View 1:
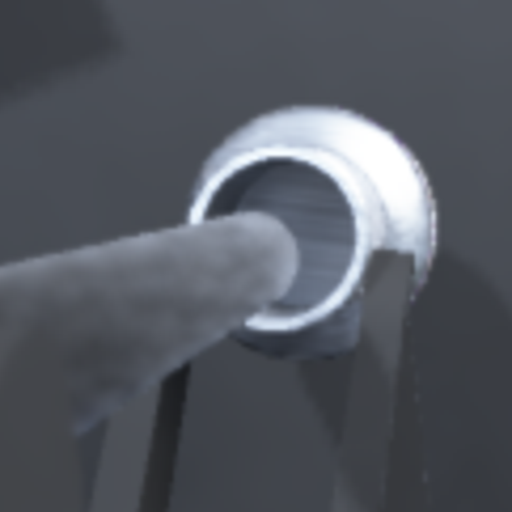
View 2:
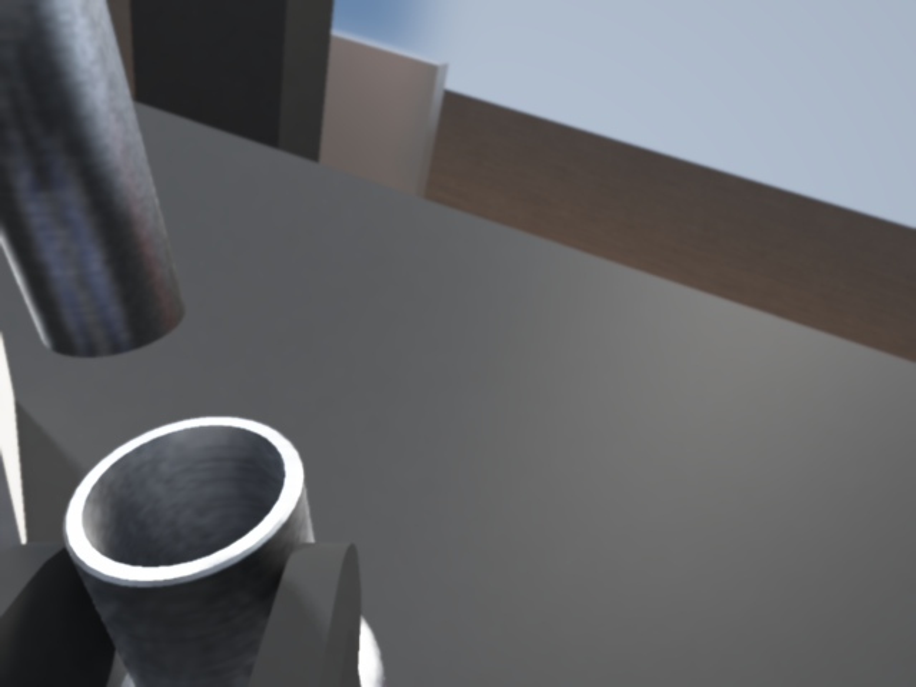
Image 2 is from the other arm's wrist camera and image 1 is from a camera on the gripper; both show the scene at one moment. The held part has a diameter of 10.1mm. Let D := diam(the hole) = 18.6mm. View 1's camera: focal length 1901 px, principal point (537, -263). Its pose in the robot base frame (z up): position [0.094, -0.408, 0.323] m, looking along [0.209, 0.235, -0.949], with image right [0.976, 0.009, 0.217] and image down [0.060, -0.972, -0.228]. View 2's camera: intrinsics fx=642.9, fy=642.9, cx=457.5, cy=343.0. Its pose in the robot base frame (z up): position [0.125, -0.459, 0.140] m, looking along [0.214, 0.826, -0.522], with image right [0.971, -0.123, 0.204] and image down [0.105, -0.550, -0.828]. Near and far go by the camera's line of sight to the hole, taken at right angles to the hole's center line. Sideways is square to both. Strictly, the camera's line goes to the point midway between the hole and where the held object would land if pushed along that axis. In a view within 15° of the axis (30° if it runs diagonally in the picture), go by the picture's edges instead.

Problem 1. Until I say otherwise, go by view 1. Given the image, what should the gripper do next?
It's lined up and straight, so slide it straight in.
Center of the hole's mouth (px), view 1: (277, 237)
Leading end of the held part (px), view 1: (250, 260)
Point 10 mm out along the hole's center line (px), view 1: (268, 239)
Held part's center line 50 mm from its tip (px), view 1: (176, 292)
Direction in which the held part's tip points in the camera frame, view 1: [-0.03, 0.22, 0.98]
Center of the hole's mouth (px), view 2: (187, 487)
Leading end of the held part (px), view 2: (116, 319)
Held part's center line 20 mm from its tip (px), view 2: (20, 34)
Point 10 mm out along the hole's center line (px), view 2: (163, 407)
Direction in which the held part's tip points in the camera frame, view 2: [-0.02, 0.82, 0.57]
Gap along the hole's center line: 20 mm
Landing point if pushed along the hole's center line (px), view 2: (176, 503)
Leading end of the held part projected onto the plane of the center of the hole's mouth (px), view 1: (271, 254)
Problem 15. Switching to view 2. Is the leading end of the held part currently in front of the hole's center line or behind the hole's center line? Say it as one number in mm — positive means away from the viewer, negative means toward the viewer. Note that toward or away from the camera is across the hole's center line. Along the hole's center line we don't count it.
-2
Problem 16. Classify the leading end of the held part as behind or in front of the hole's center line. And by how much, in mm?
In front, 2 mm
